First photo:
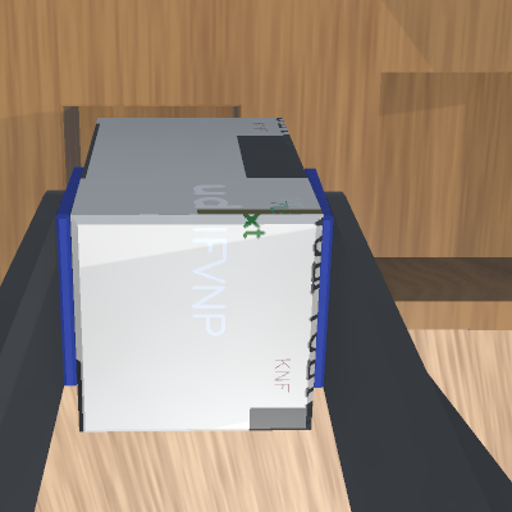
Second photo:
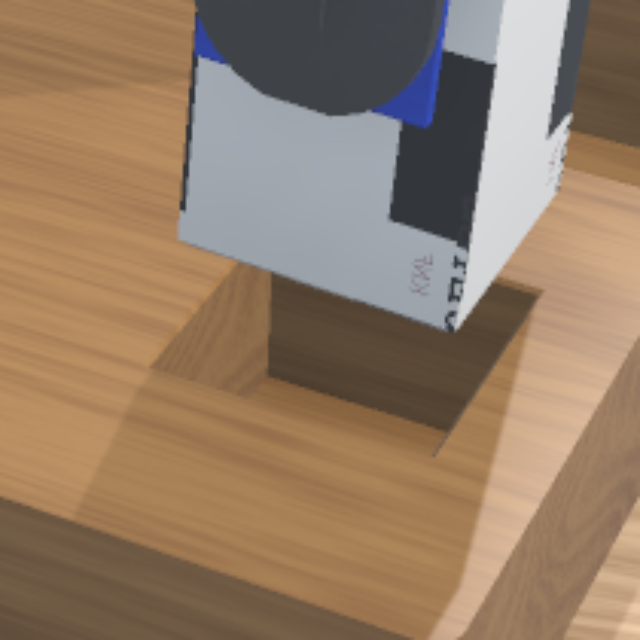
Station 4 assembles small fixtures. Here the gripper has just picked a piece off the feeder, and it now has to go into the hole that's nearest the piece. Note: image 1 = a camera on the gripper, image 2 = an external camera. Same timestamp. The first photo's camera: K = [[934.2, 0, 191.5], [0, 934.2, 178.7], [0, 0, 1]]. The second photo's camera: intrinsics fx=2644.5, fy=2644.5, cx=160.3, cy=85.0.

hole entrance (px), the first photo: x=151, y=190
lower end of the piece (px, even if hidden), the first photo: x=189, y=202
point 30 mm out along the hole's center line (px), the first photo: x=141, y=260
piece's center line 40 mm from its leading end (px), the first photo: x=196, y=328
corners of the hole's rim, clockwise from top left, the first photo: x=62, y=107, x=238, y=107, x=236, y=270, x=69, y=270
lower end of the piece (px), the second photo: x=371, y=221
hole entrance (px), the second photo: x=347, y=326
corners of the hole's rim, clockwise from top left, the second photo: x=274, y=215, x=538, y=291, x=431, y=453, x=148, y=364
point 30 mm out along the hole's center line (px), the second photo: x=365, y=46
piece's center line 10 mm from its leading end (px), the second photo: x=383, y=129
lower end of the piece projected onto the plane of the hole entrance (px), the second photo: x=366, y=290
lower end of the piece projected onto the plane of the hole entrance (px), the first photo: x=190, y=187
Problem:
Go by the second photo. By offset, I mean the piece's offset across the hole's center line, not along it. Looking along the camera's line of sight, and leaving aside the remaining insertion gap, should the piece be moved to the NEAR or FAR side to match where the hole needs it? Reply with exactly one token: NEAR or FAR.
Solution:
NEAR
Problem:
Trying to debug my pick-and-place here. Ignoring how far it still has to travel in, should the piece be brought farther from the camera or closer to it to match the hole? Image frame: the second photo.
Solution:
Closer
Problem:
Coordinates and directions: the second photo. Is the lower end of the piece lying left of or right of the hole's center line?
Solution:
right
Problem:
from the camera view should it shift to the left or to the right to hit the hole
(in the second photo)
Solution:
to the left
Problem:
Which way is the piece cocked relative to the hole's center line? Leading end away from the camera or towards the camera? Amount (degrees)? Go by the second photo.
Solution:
towards, 1°
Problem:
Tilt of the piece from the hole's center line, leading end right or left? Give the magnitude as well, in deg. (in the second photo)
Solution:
left, 3°
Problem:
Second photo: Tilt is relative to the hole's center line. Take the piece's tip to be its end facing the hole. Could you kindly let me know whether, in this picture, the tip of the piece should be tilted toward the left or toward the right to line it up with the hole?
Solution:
The tip should be tilted toward the right.
